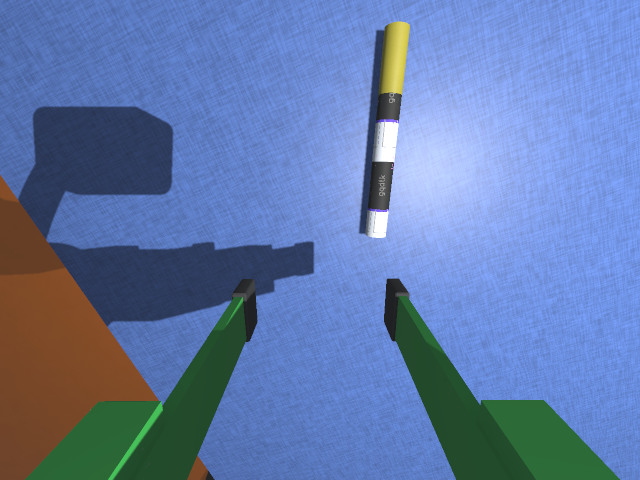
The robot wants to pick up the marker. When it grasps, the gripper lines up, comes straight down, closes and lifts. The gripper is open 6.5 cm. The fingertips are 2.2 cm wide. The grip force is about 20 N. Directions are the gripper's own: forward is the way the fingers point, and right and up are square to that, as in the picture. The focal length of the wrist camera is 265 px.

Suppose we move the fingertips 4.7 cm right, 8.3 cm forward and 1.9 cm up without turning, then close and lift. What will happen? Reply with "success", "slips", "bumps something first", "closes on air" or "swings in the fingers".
success
